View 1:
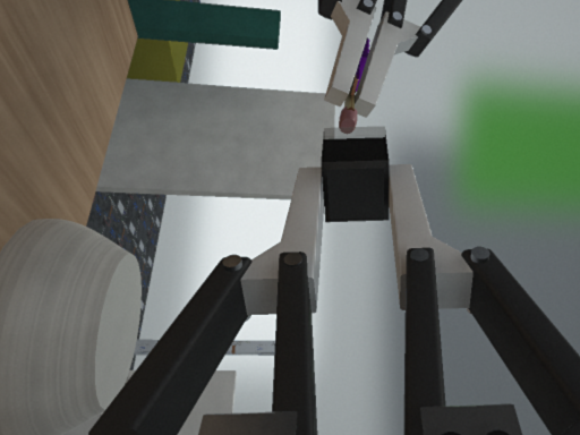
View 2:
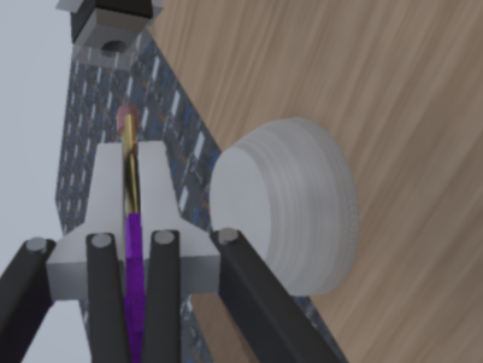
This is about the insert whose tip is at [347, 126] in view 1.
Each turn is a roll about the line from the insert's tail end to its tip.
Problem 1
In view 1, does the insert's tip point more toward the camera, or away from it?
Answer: toward

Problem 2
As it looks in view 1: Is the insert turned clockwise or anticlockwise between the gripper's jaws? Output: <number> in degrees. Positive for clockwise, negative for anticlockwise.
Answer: -9

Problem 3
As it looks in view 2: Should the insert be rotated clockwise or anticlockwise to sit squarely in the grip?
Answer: anticlockwise

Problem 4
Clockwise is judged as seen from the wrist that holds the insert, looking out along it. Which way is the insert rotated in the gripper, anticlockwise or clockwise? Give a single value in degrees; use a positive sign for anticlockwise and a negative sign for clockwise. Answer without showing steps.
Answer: -9

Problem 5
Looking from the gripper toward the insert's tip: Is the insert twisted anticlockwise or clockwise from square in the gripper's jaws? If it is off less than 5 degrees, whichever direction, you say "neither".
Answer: clockwise

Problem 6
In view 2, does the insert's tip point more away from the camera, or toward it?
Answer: away
